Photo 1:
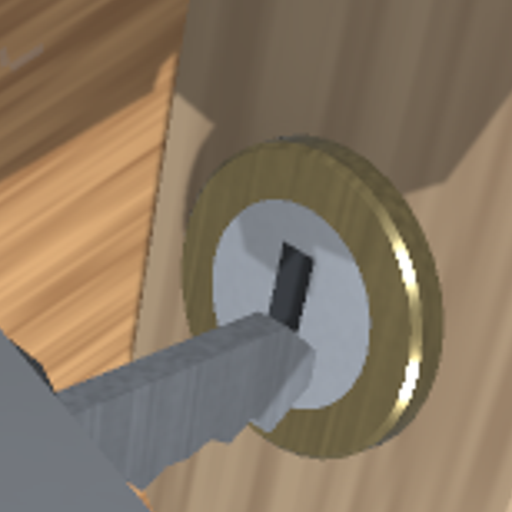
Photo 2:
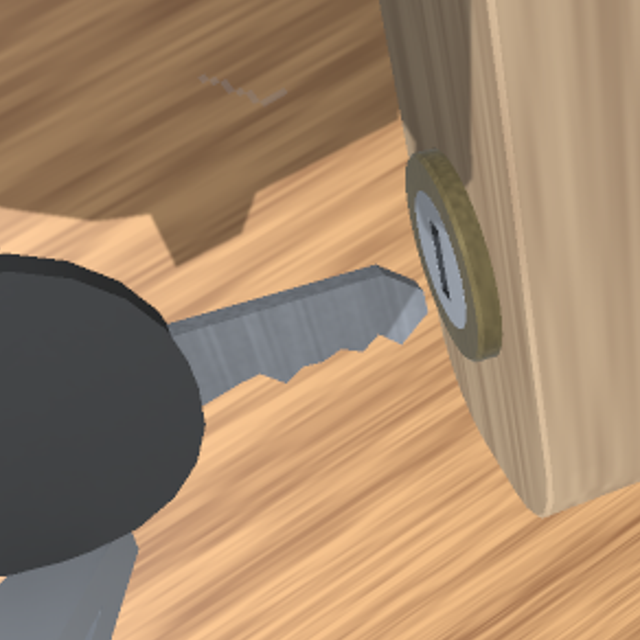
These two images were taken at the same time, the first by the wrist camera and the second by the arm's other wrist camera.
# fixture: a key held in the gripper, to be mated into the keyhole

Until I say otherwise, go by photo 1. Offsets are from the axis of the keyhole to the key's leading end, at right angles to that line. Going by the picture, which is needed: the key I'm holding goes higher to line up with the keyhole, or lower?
higher
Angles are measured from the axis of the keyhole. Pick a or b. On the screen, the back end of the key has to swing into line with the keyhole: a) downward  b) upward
b
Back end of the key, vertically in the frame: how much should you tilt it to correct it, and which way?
3°, up
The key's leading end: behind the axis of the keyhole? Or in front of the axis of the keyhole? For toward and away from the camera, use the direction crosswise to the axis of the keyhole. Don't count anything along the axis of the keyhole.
in front
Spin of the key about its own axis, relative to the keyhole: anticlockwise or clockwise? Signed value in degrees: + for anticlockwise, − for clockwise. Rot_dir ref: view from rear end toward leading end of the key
2
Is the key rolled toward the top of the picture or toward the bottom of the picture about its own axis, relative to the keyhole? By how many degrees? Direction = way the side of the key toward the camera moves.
up, 2 degrees
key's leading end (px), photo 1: (299,359)
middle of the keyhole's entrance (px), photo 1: (286,306)
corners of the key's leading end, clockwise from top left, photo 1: (287,335), (316,351), (310,383), (282,367)
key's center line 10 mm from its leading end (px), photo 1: (177,411)
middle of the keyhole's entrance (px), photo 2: (440,261)
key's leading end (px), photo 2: (421,296)
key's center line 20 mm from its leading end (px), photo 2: (186,368)
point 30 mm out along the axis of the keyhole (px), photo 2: (85,349)
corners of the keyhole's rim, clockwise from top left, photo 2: (429,217), (438,230), (451,302), (442,289)
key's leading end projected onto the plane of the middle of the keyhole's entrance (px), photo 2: (456,286)
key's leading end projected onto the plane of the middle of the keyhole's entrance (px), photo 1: (338,345)
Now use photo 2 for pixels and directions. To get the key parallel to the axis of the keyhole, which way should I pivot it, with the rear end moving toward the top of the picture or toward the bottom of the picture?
up
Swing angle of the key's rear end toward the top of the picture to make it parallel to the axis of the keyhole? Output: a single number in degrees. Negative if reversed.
2
